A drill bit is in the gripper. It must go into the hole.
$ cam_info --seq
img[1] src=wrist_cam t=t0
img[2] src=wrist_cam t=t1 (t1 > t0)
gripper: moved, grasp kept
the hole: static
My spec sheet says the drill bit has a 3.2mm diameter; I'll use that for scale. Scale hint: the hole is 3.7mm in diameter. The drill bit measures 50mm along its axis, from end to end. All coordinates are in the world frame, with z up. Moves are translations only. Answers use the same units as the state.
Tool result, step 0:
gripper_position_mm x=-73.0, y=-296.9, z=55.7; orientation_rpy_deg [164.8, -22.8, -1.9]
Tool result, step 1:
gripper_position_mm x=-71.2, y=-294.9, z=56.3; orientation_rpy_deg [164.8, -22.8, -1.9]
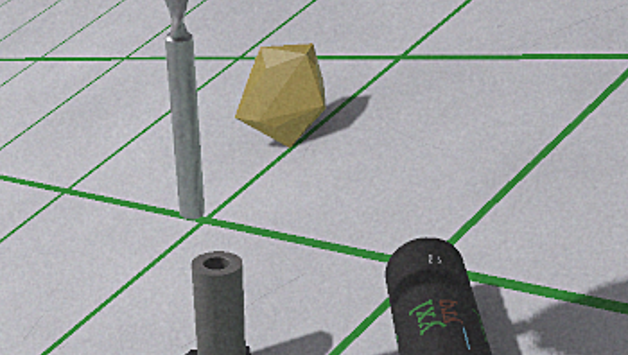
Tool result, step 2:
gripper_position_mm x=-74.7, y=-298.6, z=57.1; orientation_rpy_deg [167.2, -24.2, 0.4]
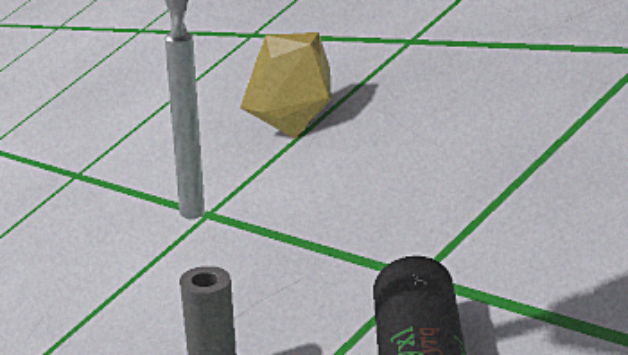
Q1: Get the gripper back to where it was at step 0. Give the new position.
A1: x=-73.0, y=-296.9, z=55.7
